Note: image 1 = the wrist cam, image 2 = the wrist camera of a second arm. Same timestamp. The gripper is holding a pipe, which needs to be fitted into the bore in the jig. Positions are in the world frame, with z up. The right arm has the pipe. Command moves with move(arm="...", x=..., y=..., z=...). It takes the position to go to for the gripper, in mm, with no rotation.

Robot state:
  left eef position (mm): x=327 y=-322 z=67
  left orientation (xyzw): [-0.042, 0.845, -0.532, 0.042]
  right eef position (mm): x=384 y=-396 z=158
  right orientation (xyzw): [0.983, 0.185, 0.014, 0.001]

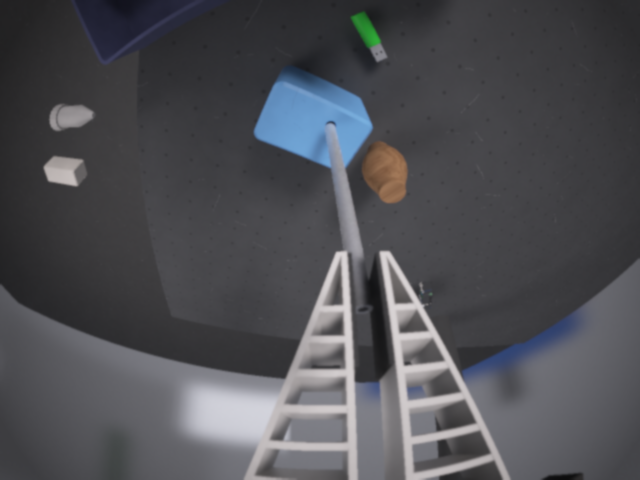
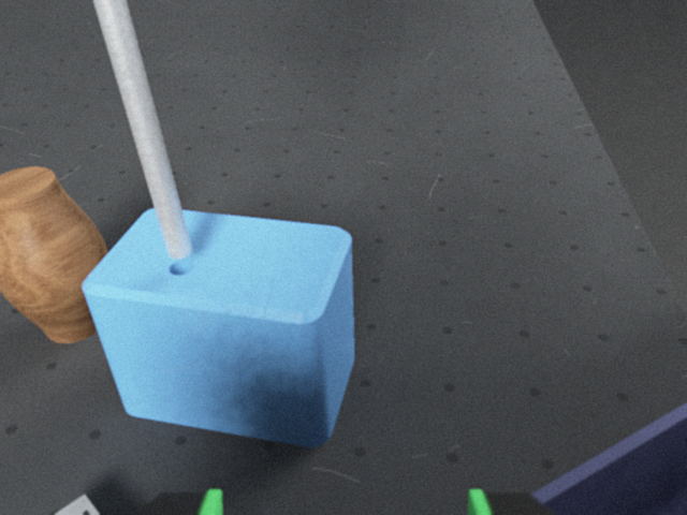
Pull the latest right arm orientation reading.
[0.983, 0.185, 0.014, 0.001]

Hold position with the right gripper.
move(arm="right", x=384, y=-396, z=158)

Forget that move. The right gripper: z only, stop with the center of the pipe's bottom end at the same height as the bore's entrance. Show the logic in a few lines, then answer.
Now at x=384 y=-396 z=158
Move by x=0 y=0 z=-6
x: 384 + 0 = 384
y: -396 + 0 = -396
z: 158 - 6 = 152
=> move(arm="right", x=384, y=-396, z=152)
